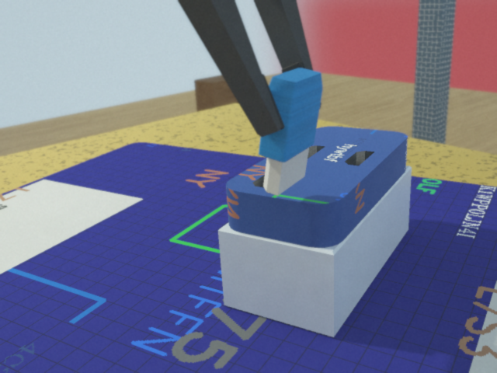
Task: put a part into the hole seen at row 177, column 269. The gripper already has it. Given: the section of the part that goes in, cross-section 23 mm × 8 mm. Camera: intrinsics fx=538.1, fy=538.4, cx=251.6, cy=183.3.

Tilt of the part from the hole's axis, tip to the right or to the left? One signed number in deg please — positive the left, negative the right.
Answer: 9
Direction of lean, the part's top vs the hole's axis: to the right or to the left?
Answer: Right
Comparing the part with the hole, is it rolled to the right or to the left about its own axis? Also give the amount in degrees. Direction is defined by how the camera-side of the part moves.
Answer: 0°
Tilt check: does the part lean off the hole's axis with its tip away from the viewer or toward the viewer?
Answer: Away
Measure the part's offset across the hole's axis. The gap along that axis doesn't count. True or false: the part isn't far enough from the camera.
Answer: True
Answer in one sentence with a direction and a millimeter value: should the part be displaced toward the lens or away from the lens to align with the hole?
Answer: It should be displaced 30.2 mm away from the lens.
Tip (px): [282, 183]
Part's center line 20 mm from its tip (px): [289, 134]
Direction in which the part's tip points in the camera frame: [-0.10, 0.90, 0.42]
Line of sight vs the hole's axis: 70°
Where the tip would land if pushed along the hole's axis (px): [283, 203]
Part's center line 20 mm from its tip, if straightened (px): [280, 132]
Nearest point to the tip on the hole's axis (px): [268, 159]
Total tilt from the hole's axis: 10°
